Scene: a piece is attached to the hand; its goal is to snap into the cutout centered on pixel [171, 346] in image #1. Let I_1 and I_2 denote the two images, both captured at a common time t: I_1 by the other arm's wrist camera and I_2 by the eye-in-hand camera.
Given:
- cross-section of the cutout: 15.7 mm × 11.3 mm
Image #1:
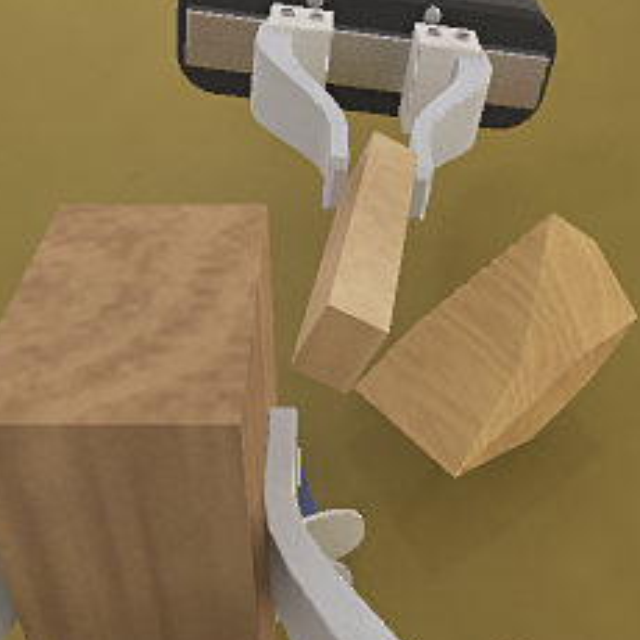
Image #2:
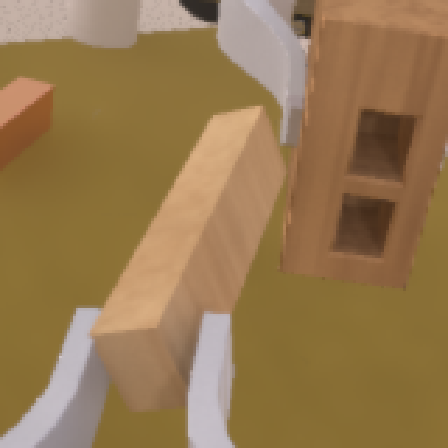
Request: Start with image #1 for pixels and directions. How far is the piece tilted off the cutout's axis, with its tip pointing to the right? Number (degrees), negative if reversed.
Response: -8
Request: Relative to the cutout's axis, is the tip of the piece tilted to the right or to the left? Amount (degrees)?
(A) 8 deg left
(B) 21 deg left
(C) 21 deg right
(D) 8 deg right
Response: A
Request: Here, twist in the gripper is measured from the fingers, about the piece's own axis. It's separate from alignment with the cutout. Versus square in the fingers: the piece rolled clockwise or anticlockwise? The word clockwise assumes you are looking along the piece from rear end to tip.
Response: anticlockwise
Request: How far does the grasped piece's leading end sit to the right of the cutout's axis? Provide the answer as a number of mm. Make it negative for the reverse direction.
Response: 27.0
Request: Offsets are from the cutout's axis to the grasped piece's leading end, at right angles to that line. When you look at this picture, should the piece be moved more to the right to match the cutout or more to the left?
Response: left
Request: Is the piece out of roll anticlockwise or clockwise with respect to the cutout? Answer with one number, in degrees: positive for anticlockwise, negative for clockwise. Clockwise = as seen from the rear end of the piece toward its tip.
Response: 26
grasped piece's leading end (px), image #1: (337, 350)
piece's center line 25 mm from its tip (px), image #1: (357, 269)
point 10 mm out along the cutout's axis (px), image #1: (180, 310)
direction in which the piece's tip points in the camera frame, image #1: [-0.15, 0.60, -0.79]
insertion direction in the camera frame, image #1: [0.00, 0.60, -0.80]
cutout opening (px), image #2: (382, 148)
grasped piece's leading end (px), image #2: (250, 143)
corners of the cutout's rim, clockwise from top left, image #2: (362, 111), (417, 119), (401, 184), (348, 176)
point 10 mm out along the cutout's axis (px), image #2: (383, 175)
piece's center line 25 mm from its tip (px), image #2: (218, 211)
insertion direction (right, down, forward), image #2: [0.03, -0.61, 0.79]
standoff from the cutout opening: 1.8 mm
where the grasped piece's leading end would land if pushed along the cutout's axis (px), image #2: (251, 139)
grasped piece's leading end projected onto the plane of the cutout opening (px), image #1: (337, 357)
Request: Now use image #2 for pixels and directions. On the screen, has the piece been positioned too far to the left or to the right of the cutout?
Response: It has been positioned too far to the left.
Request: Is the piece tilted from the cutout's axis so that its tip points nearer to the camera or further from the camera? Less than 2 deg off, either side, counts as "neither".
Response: neither
